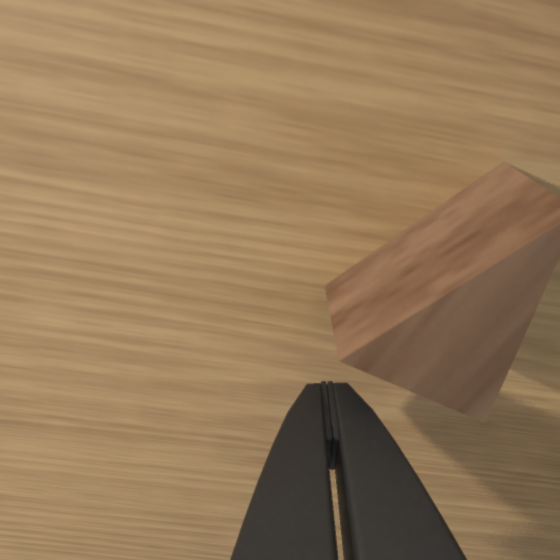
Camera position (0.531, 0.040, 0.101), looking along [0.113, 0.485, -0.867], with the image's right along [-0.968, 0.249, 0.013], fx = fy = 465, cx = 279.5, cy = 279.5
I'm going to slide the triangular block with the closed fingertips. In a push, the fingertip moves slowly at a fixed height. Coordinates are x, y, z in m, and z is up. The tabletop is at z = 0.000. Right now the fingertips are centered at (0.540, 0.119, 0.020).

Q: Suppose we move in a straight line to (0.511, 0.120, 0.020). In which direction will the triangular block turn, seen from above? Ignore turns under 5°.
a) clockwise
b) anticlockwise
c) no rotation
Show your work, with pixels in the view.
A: The push goes from (325, 398) to (446, 375).
In the view, it goes mostly right.
The center of mass is at (438, 300). Projected to the push's height, it's at (446, 313).
The push's line passes below the center of mass.
Pushing right, below the center of mass, turns it counterclockwise.
Answer: b

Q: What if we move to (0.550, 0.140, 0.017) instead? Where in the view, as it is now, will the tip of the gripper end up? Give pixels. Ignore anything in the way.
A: (301, 453)

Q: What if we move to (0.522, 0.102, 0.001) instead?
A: (372, 279)

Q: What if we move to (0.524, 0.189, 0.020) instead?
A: (422, 551)

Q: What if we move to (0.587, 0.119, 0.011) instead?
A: (144, 409)
